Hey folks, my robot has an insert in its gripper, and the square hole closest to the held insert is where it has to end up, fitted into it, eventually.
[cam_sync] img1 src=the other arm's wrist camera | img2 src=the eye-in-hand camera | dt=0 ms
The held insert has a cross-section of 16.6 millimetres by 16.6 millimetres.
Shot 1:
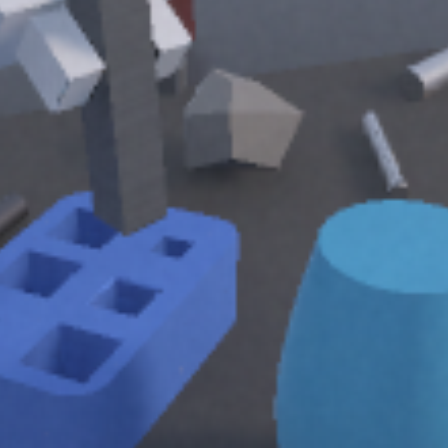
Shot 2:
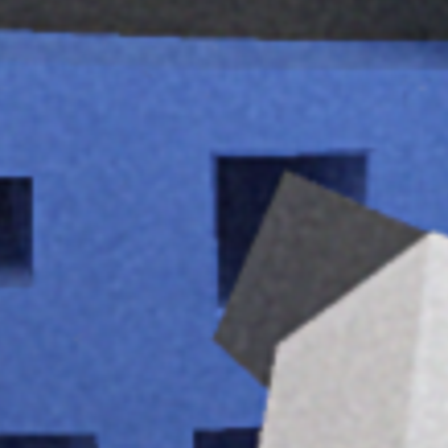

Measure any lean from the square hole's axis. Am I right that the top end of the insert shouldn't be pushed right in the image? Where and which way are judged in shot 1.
No
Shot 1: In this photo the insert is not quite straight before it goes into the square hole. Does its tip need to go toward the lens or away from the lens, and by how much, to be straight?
Toward the lens, 4°
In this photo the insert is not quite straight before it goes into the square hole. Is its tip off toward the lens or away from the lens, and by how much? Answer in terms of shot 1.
Away from the lens, 4°
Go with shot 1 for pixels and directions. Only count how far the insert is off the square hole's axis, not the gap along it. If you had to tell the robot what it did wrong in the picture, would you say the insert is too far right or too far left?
I'd say it's too far right.
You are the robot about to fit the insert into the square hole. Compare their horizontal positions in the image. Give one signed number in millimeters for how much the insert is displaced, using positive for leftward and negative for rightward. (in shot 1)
-3 mm
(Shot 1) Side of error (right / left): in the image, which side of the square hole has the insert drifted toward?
Right
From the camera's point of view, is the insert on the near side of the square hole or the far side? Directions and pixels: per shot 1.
The far side.
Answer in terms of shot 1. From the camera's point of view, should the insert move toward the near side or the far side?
Toward the near side.
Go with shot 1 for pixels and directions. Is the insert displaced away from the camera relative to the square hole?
Yes
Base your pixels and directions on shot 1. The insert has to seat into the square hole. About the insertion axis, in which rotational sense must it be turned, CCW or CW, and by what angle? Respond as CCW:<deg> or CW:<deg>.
CCW:25
